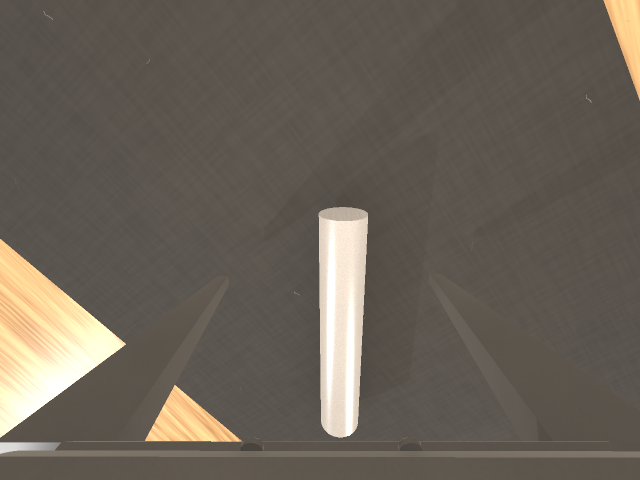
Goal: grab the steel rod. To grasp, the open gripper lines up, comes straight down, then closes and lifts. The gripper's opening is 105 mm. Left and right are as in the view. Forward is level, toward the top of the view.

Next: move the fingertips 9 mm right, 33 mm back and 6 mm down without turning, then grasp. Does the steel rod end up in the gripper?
Yes.
